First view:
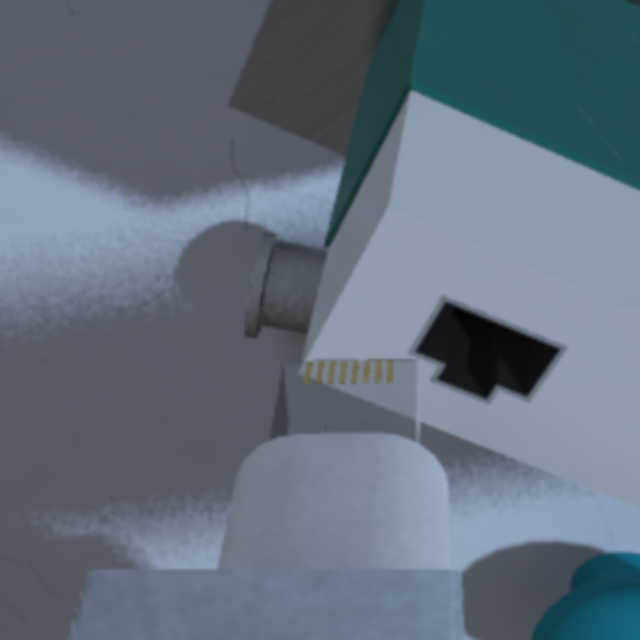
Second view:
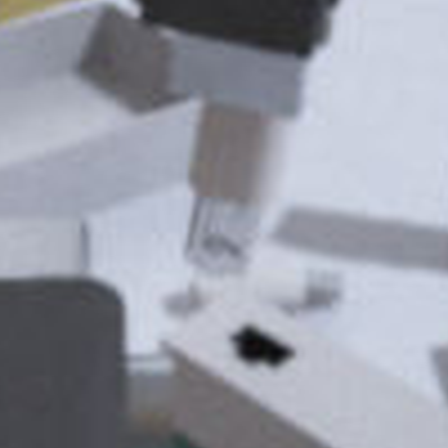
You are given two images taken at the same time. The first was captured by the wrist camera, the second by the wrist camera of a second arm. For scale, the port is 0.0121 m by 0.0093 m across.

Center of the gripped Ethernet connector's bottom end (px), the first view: (352, 390)
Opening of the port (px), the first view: (487, 350)
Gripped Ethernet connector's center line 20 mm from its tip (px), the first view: (338, 534)
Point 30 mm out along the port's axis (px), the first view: (465, 594)
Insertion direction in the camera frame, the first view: [0.11, -0.63, 0.77]
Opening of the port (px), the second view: (261, 346)
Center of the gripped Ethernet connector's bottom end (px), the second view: (216, 264)
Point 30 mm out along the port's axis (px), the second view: (278, 211)
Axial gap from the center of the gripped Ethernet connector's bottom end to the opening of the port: 12 mm
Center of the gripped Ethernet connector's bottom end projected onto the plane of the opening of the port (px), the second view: (211, 316)
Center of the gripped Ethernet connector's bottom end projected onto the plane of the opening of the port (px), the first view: (369, 302)

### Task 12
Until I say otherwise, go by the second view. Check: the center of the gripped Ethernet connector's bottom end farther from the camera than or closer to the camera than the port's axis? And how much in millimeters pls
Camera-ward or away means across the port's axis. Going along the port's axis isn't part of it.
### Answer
Farther, 7 mm

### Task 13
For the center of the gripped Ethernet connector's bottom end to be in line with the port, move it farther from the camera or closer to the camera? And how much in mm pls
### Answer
Closer, 7 mm

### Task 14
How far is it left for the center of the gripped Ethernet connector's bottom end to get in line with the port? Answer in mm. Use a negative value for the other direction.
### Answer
-10

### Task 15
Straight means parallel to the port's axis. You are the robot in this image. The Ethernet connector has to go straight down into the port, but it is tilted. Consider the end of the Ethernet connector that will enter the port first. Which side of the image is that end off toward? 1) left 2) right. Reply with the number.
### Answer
1

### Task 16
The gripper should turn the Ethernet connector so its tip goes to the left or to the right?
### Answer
So the tip goes to the right.

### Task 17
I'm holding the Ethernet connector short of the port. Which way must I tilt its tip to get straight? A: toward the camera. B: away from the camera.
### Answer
B

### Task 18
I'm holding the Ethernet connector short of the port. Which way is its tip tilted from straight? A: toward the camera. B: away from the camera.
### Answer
A

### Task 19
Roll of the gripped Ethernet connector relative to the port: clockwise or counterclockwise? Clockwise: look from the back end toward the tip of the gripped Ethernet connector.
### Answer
Counterclockwise

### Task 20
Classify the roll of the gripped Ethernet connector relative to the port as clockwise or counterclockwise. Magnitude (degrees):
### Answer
Counterclockwise, 26.5°

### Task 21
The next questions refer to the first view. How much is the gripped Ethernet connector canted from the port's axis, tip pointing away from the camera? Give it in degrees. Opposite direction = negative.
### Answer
9.9

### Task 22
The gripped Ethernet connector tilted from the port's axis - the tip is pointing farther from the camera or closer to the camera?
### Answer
Farther
